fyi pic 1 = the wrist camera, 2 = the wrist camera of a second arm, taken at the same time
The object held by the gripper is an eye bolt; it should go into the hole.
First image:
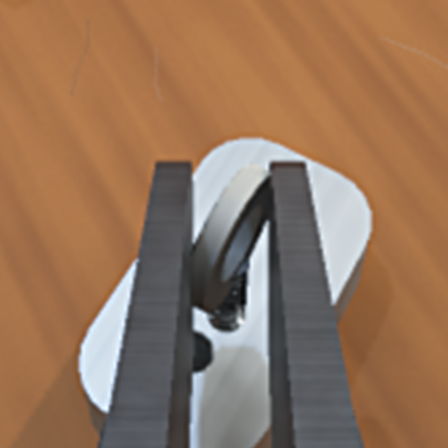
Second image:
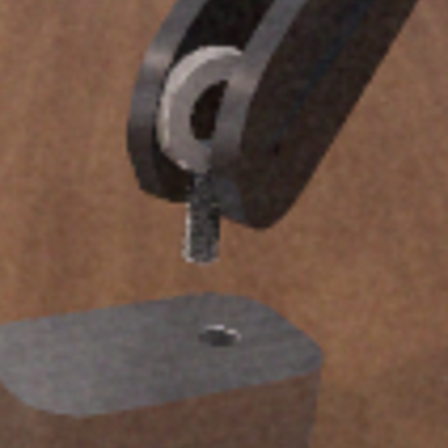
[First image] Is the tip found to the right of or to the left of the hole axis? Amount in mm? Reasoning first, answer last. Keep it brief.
Tip at (226, 315), hole at (192, 351)
Gap along the axis ≈ 8.8 mm
Pushed straight in, it lands at (225, 349)
Its miss has a component of 33.3 px to the right
Scale that way ≈ 9.25 px/mm
Offset = 33.3 / 9.25 = 3.6 mm
Answer: Right, 3.6 mm
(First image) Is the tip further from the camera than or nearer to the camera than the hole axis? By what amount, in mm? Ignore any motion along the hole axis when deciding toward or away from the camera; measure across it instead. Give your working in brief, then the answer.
The first image: tip at (226, 315), hole at (192, 351)
The second image: tip at (199, 257), hole at (219, 337)
Let g be the gap along the axis, d the offset away from the first image's camera, and s the offset to the right in the first image
s ≈ 3.6 mm
In the first image it looks 3.3 mm out along the axis: 0.38 g + 0.93 d - 0.03 s = 3.3
In the second image it looks 8.5 mm out along the axis: 0.9 g - 0.4 d + 0.18 s = 8.5
Solving: g = 8.8 mm, d = 0.1 mm
Answer: Further, 0.1 mm
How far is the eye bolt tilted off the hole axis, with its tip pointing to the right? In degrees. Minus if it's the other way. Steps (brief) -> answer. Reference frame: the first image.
Tip at (226, 315)
20 mm back along its center line: (231, 222)
If it were straight, that would be at (228, 222)
The difference has a component of 2.8 px to the right
At about 11.21 px/mm, that's 2.8 / 11.21 = 0.2 mm
Its back end leans asin(0.2 / 20) = 1° that way, so its tip points to the left
Answer: -1
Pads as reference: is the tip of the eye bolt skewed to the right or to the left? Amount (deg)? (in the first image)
Left, 1°
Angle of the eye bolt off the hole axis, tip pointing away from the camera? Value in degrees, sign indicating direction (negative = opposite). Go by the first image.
0
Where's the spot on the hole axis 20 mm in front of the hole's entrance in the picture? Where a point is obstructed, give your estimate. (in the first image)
(189, 268)
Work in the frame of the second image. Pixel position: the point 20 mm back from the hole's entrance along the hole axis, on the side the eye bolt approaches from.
(240, 171)
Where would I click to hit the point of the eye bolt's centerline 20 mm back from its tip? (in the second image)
(217, 86)
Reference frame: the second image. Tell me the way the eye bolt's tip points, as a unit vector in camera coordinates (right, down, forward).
[-0.05, 0.94, 0.35]
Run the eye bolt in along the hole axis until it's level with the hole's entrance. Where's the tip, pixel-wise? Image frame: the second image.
(190, 328)
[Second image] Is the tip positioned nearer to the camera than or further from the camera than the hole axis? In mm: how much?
Further, 1.4 mm
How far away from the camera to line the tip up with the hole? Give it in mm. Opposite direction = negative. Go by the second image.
-1.4
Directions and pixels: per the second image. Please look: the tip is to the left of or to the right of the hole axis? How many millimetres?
Left, 3.3 mm
